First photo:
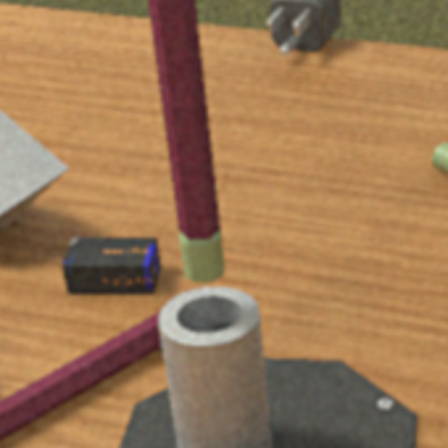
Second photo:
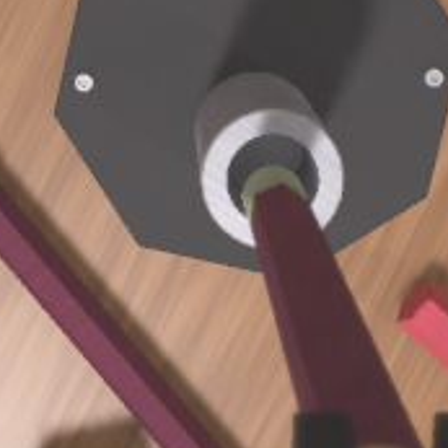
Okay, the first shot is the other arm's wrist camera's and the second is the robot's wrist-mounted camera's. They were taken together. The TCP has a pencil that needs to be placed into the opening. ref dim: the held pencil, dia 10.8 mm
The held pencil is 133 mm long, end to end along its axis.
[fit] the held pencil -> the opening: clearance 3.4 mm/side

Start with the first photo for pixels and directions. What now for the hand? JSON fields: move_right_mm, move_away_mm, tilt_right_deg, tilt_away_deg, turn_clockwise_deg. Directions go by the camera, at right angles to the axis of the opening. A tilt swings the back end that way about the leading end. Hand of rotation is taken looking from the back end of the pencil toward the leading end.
{"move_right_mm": -0.2, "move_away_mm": -1.0, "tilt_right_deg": 0, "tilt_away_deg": 0, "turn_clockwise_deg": 0}
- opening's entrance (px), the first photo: (209, 314)
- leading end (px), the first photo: (205, 274)
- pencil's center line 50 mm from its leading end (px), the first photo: (183, 95)
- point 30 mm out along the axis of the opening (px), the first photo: (197, 215)
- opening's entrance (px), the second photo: (272, 179)
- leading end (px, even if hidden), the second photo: (272, 194)
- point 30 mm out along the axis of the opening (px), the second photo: (287, 221)
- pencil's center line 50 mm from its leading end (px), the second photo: (303, 280)
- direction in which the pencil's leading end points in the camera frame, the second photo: [-0.01, -0.08, 1.00]
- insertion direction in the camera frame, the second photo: [0.00, -0.08, 1.00]
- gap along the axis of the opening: 12 mm
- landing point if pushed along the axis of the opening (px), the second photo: (267, 178)
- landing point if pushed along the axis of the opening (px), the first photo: (209, 311)
